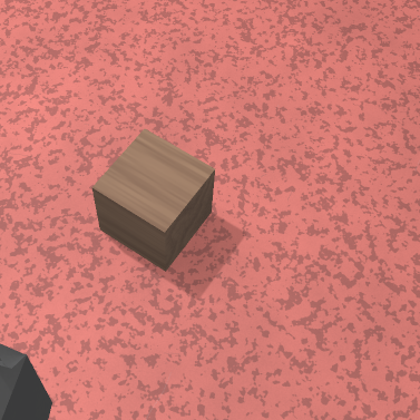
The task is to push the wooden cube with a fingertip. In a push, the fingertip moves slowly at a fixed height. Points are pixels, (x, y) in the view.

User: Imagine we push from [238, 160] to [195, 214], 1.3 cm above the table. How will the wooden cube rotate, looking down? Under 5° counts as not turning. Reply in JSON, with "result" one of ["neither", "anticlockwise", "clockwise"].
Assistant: {"result": "clockwise"}
